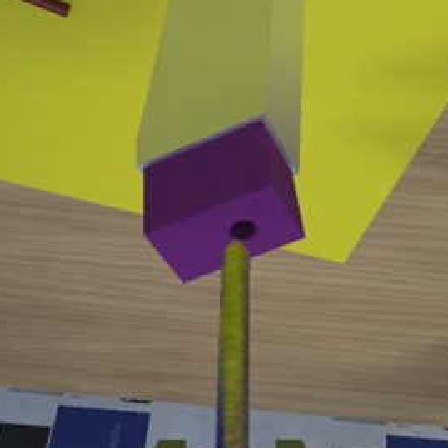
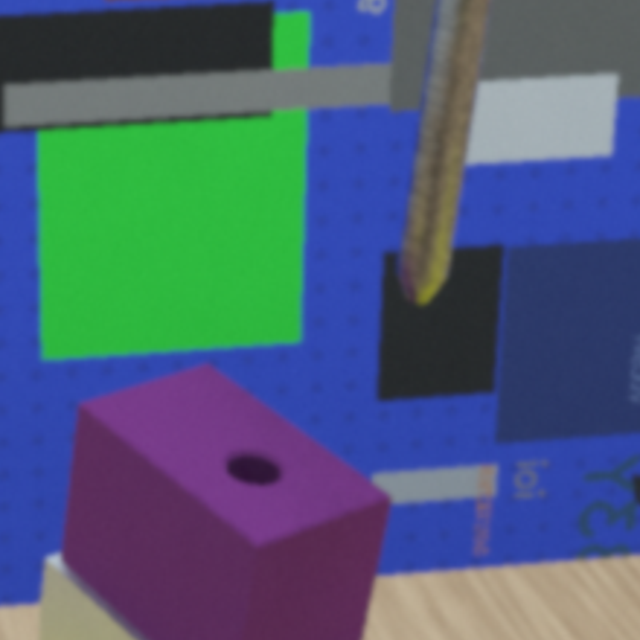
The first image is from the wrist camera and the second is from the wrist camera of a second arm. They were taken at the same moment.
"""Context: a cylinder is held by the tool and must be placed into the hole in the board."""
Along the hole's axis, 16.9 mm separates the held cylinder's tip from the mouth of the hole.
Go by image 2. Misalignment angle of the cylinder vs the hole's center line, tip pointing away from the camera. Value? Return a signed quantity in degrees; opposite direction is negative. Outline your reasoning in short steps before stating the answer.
If it were straight, the cylinder would be seen about 63° from end-on
It's seen about 68° from end-on
Its back end leans 68 - 63 = 5° away from the camera, so its tip points towards the camera
Answer: -5

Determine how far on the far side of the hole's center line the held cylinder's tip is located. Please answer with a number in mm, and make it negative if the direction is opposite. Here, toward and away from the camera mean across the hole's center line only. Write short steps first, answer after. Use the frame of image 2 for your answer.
Image 2: tip at (417, 299), hole at (254, 466)
Image 1: tip at (236, 243), hole at (243, 231)
Let g be the gap along the axis, d the offset away from image 2's camera, and s the offset to the right in image 2
s ≈ 12.4 mm
In image 2 it looks 18.6 mm out along the axis: 0.84 g + 0.54 d - 0.02 s = 18.6
In image 1 it looks -1.6 mm across the axis (right is positive): -0.88 d + 0.48 s = -1.6
Solving: g = 16.9 mm, d = 8.6 mm
Answer: 8.6
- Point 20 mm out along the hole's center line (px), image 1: (254, 311)
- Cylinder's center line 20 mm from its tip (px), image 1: (234, 339)
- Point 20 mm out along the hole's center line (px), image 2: (284, 288)
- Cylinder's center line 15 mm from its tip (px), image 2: (440, 151)
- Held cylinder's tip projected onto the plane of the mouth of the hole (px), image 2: (387, 445)
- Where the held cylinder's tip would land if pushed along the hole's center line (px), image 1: (228, 177)

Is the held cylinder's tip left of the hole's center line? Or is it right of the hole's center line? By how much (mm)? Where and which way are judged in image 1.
1.7 mm left
